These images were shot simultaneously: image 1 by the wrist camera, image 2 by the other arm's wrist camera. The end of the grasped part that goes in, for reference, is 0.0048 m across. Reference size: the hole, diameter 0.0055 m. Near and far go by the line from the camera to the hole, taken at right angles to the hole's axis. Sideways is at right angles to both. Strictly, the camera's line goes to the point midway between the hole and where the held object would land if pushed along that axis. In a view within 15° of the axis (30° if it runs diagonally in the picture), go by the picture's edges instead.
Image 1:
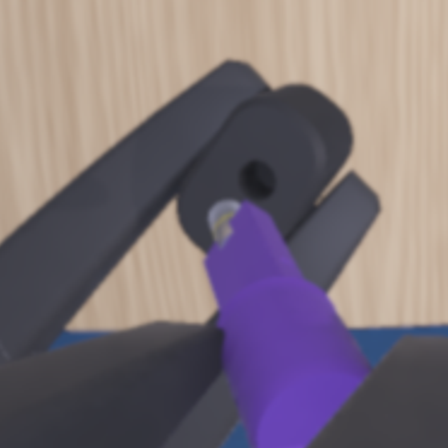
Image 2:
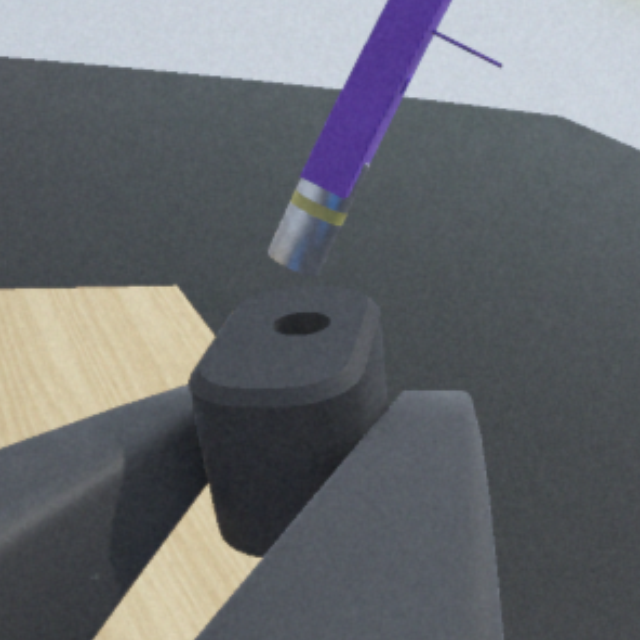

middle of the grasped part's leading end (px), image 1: (226, 217)
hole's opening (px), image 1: (257, 180)
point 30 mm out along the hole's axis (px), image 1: (161, 241)
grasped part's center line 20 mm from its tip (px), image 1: (255, 283)
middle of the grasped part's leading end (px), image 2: (292, 264)
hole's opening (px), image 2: (301, 323)
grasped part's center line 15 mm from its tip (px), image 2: (369, 102)
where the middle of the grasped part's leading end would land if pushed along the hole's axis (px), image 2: (300, 340)
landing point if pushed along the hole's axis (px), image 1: (245, 204)

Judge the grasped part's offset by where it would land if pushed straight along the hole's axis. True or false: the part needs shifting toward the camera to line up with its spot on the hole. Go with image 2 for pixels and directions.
False

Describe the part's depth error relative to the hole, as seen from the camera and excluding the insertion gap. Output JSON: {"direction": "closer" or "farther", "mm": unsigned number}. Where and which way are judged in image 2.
{"direction": "closer", "mm": 3.8}

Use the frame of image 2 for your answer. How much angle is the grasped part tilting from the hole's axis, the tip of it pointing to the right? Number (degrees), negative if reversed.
-30

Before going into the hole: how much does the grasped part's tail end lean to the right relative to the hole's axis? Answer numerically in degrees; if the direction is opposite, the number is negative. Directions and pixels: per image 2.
30

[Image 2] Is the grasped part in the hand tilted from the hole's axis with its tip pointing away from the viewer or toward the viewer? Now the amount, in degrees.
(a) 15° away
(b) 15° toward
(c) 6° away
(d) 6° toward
d

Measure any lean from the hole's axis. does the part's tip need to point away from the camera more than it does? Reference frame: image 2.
yes

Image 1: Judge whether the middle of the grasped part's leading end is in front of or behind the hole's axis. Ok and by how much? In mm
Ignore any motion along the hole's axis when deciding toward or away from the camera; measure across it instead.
behind, 3.3 mm

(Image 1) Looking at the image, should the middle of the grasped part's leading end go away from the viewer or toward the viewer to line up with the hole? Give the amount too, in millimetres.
toward, 3.3 mm
